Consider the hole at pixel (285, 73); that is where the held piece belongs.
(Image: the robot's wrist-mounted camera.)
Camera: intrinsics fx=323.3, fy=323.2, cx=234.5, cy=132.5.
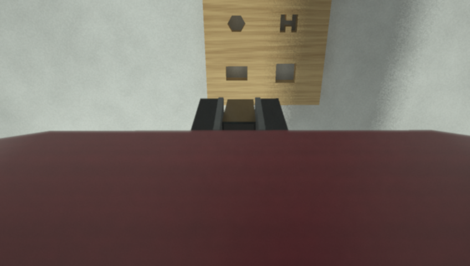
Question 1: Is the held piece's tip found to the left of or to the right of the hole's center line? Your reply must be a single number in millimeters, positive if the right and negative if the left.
-21.8
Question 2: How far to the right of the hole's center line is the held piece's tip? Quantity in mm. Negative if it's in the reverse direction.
-21.8
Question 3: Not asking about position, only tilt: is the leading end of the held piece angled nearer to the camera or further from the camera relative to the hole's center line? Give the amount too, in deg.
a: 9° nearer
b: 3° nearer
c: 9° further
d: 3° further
c
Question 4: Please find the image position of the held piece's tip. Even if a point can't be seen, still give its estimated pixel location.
(240, 111)
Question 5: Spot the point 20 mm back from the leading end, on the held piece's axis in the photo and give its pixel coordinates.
(239, 127)
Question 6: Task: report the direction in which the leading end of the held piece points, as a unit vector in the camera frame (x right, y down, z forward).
[0.03, -0.32, 0.95]
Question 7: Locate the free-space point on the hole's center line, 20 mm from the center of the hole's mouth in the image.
(291, 86)
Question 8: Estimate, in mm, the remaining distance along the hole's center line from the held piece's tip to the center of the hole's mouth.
45.1 mm
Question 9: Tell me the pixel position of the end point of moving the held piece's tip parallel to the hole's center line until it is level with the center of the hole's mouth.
(240, 75)
